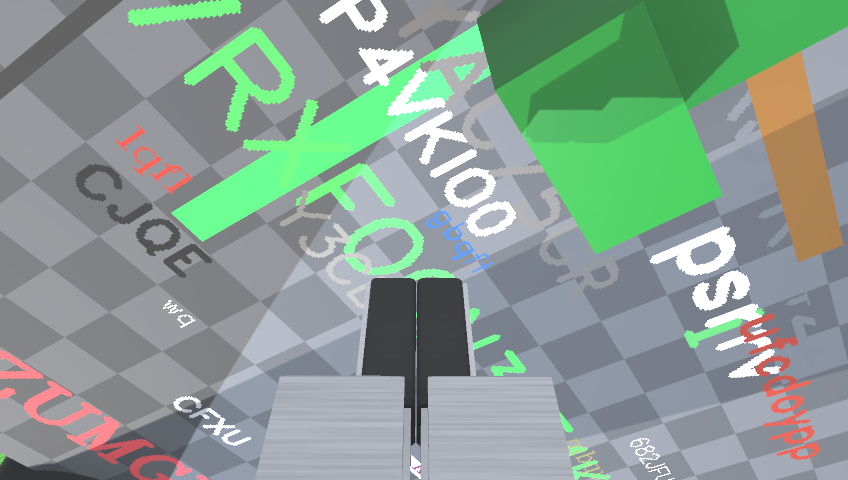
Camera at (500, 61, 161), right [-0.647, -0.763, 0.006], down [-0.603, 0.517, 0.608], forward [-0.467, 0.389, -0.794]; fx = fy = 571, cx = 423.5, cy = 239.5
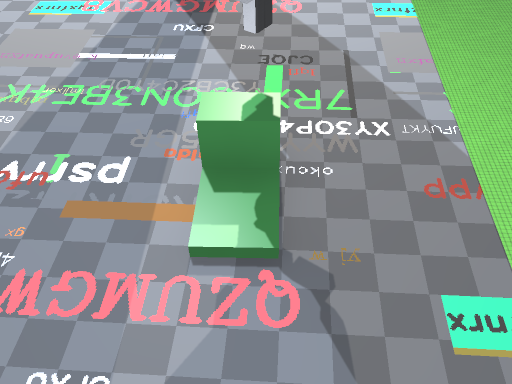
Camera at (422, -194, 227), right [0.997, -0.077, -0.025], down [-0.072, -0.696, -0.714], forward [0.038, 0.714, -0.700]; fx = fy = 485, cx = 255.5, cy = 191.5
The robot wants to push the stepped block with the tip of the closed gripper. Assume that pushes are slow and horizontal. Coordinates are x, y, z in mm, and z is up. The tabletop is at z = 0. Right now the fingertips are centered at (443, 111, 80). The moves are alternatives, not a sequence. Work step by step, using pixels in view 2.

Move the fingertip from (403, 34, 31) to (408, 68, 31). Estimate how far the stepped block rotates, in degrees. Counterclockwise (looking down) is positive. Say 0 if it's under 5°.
Center of mass: (240, 157)
Path: (204, 163) to (211, 129)
Looking along the push, its line passes 20 mm left of the center of mass.
Pushing on the left turns it clockwise.
Answer: -37

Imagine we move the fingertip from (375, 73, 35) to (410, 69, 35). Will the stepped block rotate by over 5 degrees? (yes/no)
Center of mass: (240, 157)
Path: (162, 123) to (214, 123)
Looking along the push, its line passes 15 mm left of the center of mass.
Pushing on the left turns it clockwise.
Answer: yes

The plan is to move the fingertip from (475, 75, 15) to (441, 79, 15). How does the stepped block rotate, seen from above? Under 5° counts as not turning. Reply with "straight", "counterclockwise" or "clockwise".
Center of mass: (240, 157)
Path: (309, 135) to (261, 135)
Looking along the push, its line passes 29 mm right of the center of mass.
Pushing on the right turns it counterclockwise.
Answer: counterclockwise

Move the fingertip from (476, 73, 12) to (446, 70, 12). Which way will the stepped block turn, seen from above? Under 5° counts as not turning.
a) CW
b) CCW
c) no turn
Center of mass: (240, 157)
Path: (311, 140) to (269, 145)
Looking along the push, its line passes 15 mm right of the center of mass.
Pushing on the right turns it counterclockwise.
Answer: b

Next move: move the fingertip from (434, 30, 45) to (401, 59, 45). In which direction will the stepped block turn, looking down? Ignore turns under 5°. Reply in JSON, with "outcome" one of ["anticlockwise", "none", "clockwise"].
Center of mass: (240, 157)
Path: (254, 147) to (200, 121)
Looking along the push, its line passes 11 mm left of the center of mass.
Pushing on the left turns it clockwise.
Answer: {"outcome": "clockwise"}
